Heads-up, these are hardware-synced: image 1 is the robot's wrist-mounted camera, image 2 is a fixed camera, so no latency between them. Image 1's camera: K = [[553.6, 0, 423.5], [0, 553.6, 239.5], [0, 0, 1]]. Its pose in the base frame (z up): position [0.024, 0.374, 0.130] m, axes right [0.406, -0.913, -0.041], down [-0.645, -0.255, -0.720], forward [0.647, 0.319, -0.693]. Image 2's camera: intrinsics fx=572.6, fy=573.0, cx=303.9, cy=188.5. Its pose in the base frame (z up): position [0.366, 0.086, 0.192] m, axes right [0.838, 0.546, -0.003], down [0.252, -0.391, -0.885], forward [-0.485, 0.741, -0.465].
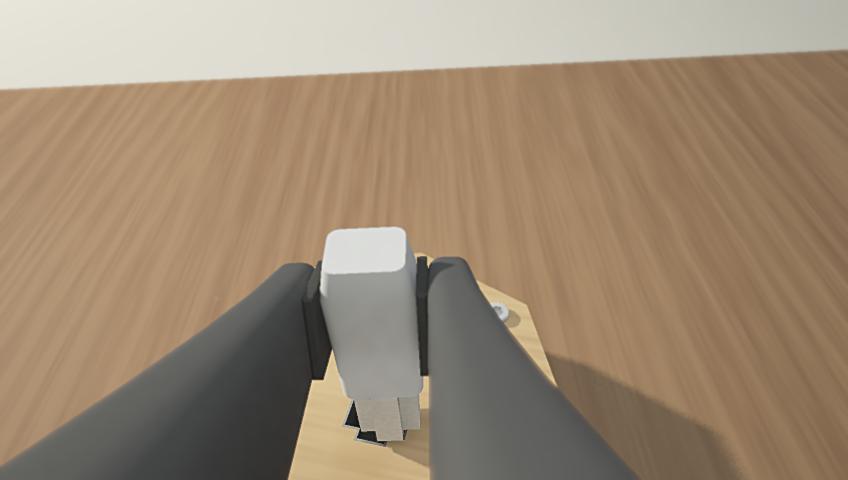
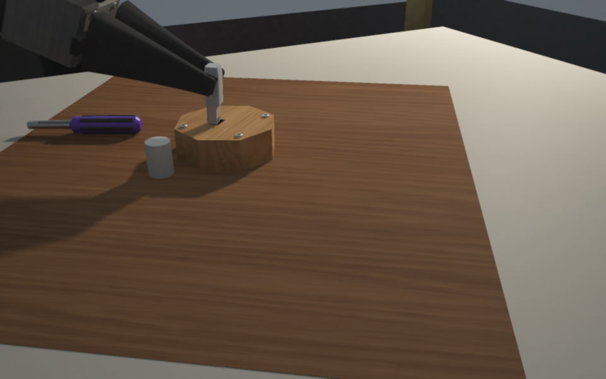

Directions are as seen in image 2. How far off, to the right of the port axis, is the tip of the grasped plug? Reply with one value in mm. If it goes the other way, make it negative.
-1.8

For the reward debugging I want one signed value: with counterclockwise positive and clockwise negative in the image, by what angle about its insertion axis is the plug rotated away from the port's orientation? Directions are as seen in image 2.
15°

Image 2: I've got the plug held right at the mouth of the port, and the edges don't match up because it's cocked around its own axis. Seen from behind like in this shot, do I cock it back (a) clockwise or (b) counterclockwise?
a

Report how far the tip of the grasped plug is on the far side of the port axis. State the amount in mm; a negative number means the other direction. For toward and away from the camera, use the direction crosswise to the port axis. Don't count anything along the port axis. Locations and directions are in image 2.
-2.2

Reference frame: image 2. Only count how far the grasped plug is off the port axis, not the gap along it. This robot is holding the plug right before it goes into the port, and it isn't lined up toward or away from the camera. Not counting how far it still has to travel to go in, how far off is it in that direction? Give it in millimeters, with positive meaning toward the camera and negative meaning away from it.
+2.2 mm

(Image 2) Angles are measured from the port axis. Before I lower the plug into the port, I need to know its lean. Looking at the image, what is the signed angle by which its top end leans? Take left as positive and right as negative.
-2°

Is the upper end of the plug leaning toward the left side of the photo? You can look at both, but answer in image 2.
No
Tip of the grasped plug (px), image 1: [391, 415]
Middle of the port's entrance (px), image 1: [378, 414]
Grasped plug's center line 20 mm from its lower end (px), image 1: [381, 355]
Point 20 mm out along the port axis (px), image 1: [368, 359]
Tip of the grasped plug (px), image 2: [214, 121]
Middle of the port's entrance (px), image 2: [217, 122]
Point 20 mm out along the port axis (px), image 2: [215, 98]
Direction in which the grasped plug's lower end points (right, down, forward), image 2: [-0.04, 0.88, 0.47]
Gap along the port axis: 1.3 mm
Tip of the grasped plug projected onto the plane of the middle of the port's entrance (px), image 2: [214, 123]
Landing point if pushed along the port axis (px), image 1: [391, 419]

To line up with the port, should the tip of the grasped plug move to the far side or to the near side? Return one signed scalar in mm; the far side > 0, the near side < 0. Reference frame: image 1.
1.6

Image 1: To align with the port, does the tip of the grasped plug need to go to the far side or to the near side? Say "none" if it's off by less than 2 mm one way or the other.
none
